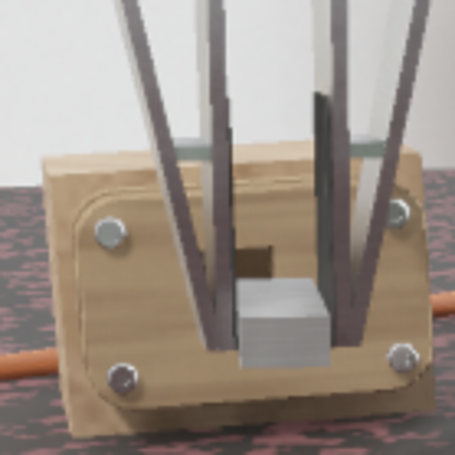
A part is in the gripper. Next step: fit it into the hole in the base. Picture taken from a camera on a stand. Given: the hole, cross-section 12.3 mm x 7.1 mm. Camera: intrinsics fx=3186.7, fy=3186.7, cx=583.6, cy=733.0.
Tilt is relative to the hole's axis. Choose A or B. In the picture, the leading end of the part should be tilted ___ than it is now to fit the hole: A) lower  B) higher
A
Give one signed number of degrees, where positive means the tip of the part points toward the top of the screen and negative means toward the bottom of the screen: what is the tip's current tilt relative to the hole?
2
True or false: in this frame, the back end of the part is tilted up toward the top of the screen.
False
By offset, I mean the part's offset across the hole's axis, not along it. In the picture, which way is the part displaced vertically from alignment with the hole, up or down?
Up
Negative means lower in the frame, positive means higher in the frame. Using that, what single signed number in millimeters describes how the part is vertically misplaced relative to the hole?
+1.0 mm
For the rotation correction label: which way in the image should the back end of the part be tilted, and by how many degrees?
Right, 3°
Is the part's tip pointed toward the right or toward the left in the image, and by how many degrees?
Toward the right, 3°
